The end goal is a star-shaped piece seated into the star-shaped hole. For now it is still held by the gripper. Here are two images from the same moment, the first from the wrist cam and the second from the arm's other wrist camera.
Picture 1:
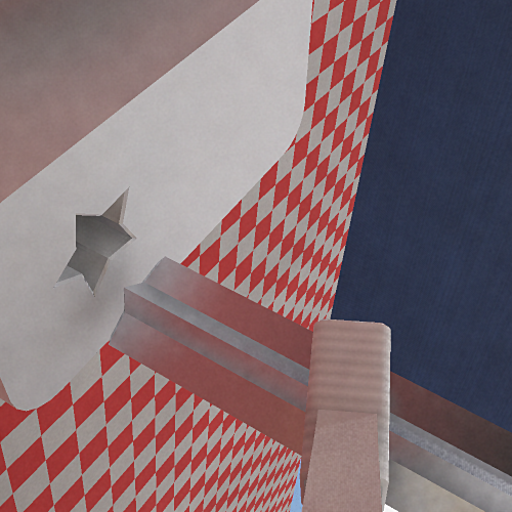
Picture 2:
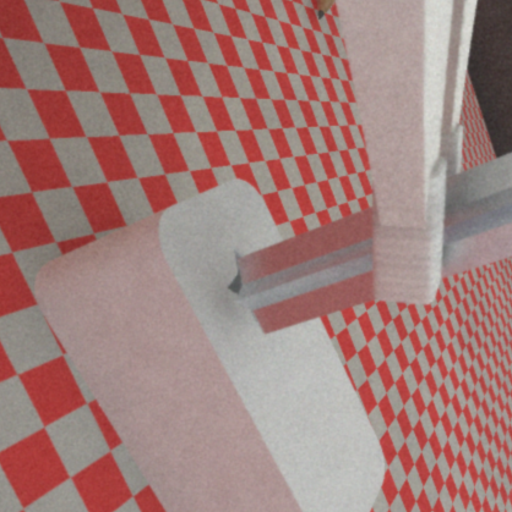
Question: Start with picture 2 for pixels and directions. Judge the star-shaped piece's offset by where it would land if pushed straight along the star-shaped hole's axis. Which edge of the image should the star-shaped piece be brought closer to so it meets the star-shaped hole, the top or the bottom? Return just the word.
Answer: top

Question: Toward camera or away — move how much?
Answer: 9 mm away from the camera.

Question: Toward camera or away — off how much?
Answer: 9 mm toward the camera.

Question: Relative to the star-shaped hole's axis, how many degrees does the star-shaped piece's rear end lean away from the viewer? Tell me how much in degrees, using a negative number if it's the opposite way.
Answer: 0

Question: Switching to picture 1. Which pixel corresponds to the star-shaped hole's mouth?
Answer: (99, 245)

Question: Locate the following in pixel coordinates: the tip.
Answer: (139, 302)

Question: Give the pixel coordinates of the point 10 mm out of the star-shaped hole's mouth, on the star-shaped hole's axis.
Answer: (159, 276)

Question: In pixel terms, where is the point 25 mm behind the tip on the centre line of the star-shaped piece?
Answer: (293, 386)

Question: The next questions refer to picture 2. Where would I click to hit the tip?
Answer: (255, 295)

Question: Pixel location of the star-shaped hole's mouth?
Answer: (253, 285)

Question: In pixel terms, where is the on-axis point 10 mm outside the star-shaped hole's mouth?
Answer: (296, 269)

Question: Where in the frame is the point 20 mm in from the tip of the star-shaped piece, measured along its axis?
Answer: (351, 262)

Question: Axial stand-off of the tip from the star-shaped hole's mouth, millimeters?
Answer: 5 mm

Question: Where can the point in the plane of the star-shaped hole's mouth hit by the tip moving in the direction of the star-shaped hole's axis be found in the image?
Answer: (232, 303)

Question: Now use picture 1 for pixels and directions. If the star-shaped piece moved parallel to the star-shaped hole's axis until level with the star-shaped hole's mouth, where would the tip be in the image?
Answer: (109, 286)
